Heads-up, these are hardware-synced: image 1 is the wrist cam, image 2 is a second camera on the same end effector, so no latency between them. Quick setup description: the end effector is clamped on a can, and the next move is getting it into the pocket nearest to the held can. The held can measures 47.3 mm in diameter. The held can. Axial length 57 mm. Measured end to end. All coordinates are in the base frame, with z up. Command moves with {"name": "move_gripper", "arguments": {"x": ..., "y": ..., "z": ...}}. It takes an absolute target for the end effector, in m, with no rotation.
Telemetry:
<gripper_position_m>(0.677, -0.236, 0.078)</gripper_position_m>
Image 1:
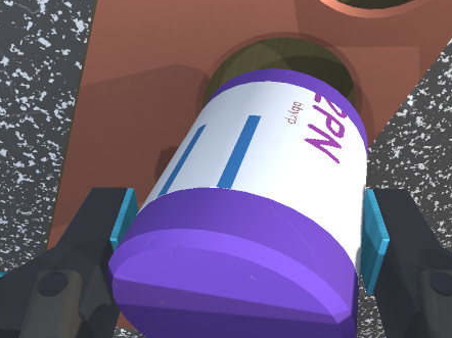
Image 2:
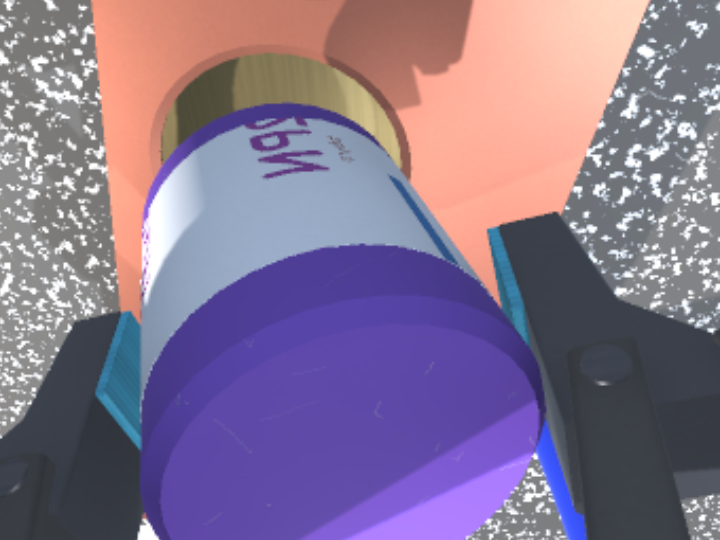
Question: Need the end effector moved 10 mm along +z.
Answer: {"name": "move_gripper", "arguments": {"x": 0.677, "y": -0.236, "z": 0.088}}
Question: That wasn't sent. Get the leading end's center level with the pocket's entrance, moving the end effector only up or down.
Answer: {"name": "move_gripper", "arguments": {"x": 0.677, "y": -0.236, "z": 0.061}}
